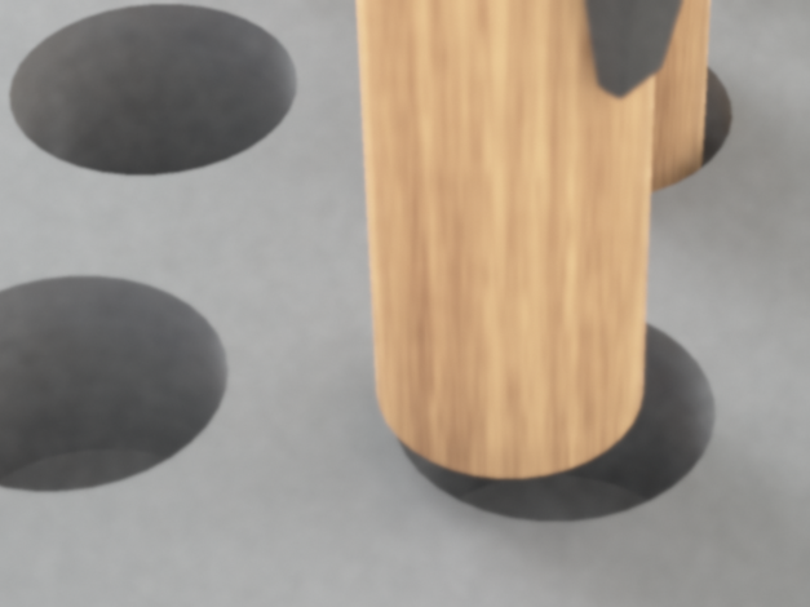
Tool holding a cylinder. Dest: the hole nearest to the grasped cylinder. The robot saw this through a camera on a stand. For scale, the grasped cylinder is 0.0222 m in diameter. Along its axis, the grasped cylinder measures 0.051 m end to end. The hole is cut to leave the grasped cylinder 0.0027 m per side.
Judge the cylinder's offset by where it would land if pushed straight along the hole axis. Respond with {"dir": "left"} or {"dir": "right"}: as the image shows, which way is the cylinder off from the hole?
{"dir": "left"}

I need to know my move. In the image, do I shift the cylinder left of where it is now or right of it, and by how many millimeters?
Right of it, 3.7 mm

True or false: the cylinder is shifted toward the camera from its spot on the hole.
True

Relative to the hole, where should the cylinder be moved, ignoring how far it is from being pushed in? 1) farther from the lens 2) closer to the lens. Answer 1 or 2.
1
